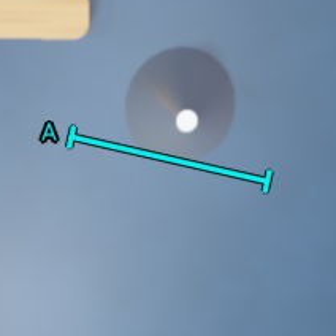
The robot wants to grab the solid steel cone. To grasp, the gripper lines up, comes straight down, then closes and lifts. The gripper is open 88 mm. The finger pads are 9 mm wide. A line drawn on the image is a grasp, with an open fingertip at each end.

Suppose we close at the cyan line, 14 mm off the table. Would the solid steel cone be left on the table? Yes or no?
Yes
